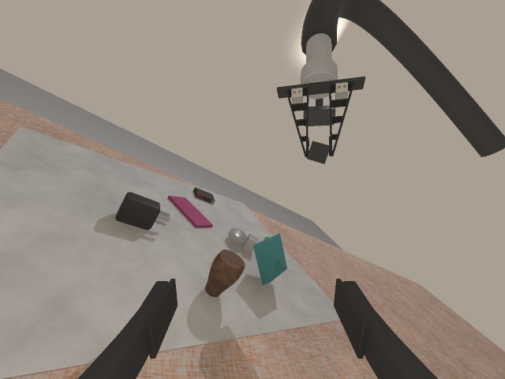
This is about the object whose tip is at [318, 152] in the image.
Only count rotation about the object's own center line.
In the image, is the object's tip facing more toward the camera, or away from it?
Toward

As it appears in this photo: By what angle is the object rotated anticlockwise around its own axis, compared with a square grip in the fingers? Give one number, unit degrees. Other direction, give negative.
-19
